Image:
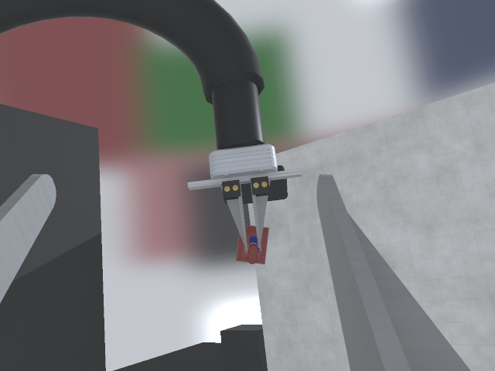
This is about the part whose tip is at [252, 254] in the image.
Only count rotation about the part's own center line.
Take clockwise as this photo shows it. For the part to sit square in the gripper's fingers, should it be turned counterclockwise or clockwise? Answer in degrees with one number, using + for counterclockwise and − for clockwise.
14
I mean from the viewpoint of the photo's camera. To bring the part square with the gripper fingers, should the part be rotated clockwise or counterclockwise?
Counterclockwise
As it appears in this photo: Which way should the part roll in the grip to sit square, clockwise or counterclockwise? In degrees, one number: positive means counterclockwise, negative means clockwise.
14
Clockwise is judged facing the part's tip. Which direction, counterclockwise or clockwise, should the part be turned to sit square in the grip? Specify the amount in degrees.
14° counterclockwise
